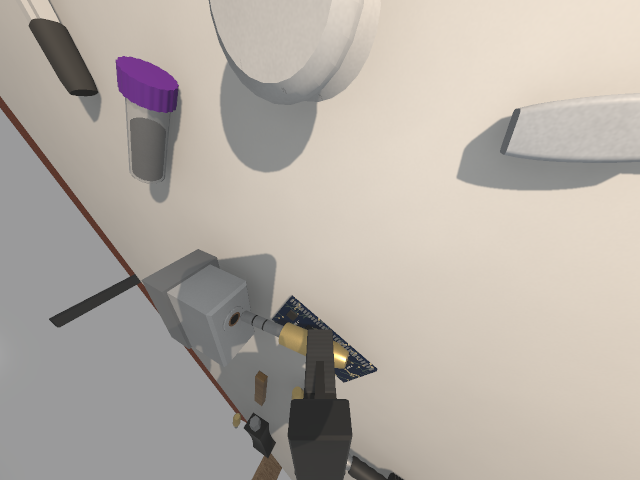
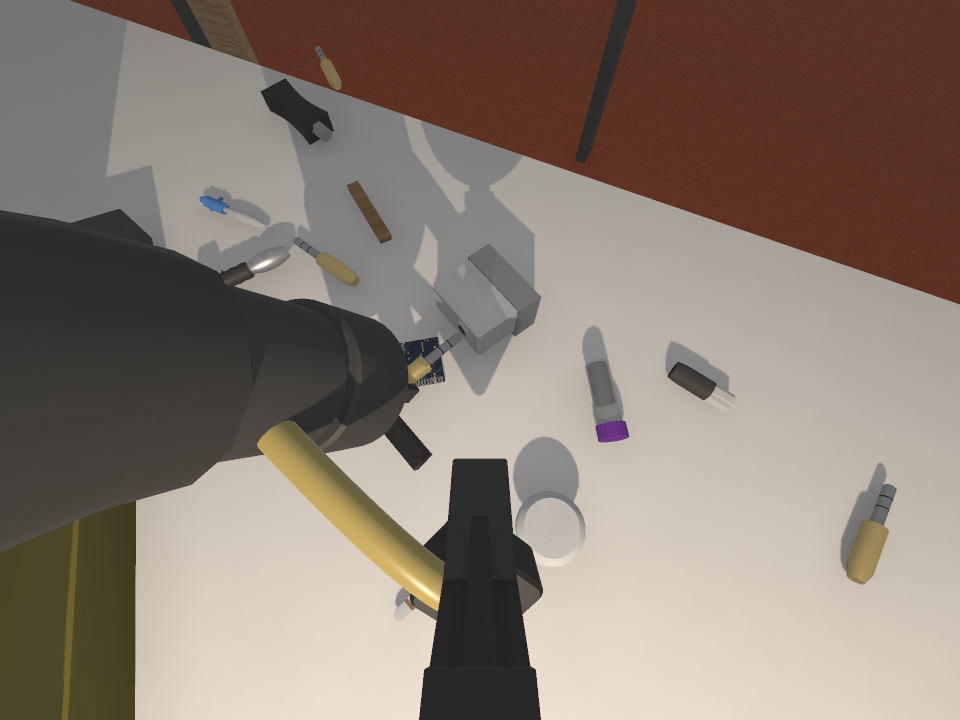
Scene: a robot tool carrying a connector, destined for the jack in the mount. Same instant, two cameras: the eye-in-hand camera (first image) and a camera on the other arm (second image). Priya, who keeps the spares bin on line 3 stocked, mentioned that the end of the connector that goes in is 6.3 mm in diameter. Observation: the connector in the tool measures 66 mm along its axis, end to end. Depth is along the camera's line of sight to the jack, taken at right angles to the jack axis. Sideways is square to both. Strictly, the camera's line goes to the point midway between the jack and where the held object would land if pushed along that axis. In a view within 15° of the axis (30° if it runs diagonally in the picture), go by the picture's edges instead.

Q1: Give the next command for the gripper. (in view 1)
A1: Tilt the connector's rear end 3 deg toward the bottom of the picture and 3 deg to the far side, pivoting on its leading end. Move the connector 4.2 mm toward the bottom of the picture and 1.7 mm to the near side. Then guide it straight in.
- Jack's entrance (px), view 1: (234, 319)
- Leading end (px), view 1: (243, 315)
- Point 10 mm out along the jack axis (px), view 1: (247, 326)
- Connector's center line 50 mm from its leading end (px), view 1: (316, 347)
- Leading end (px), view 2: (459, 335)
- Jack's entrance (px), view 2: (461, 330)
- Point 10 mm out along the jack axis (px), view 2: (450, 338)
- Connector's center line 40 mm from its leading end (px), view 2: (414, 372)
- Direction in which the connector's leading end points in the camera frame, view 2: [0.74, -0.63, 0.24]
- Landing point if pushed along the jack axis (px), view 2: (462, 333)
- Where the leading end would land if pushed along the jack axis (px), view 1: (239, 313)
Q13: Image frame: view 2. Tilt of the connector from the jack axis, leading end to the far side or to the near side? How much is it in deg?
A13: 0 deg
